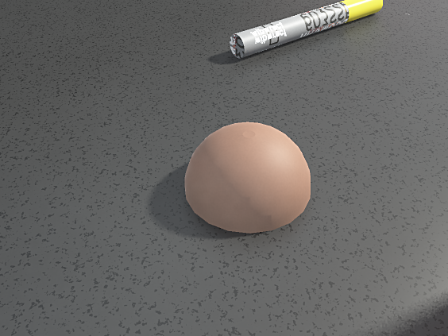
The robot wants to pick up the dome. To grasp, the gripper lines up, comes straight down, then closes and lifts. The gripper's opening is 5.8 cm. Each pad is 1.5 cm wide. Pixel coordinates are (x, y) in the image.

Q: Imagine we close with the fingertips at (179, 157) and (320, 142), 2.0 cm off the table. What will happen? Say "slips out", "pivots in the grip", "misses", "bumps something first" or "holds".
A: slips out
